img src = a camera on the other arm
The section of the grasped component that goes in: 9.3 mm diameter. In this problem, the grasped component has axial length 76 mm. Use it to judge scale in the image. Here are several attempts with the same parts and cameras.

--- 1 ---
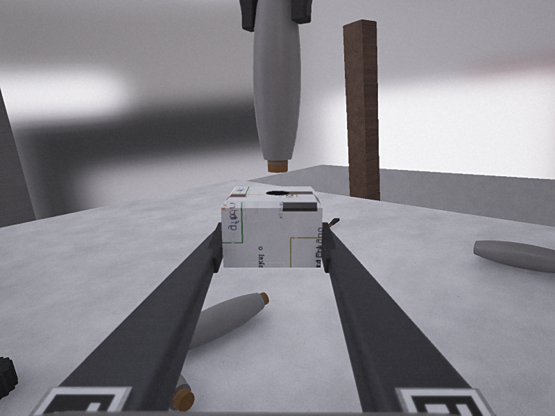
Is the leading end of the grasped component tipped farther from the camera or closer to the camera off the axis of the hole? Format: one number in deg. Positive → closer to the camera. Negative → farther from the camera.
0.2
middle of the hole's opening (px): [277, 192]
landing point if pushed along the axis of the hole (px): [277, 193]
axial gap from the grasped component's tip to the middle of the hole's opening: 10 mm

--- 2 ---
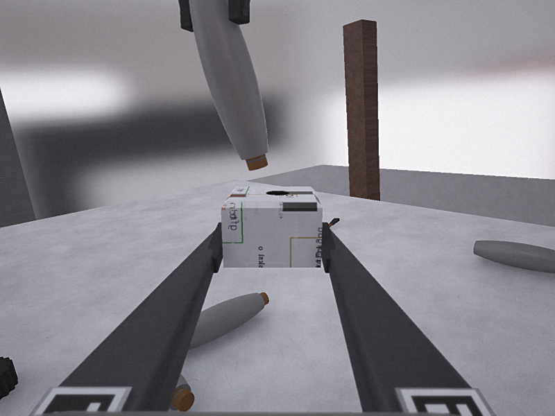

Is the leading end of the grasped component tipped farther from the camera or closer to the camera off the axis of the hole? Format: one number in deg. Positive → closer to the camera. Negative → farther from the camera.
-1.4
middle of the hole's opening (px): [277, 192]
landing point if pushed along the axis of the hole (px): [258, 193]
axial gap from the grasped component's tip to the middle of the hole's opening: 12 mm
